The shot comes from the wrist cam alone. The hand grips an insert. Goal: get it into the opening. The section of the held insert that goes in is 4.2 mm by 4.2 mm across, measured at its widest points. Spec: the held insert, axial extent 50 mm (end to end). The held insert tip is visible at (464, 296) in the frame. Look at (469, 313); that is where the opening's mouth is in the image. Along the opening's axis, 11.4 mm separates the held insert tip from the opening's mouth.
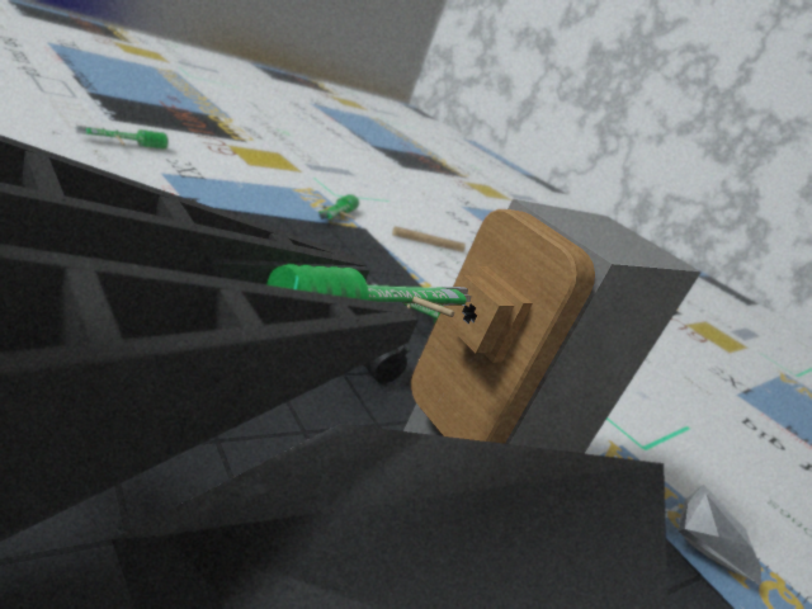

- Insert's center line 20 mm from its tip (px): (404, 295)
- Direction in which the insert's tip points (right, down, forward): [0.71, 0.00, 0.71]
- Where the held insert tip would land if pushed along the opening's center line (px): (497, 297)
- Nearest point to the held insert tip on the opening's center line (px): (437, 314)

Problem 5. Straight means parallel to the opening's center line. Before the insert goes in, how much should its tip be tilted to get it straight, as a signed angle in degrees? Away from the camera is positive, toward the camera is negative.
-5°

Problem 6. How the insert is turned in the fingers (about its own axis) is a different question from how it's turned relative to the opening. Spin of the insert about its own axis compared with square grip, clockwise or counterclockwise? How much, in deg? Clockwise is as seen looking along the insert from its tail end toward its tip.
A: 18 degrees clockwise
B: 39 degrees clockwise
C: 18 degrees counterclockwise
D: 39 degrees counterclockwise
C

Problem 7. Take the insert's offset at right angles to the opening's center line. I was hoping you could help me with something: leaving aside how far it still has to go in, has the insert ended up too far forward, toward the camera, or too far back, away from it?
forward

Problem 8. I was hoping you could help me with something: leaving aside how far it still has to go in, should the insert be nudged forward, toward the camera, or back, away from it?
back

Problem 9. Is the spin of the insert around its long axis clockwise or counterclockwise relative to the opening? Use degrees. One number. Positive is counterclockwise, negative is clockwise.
18
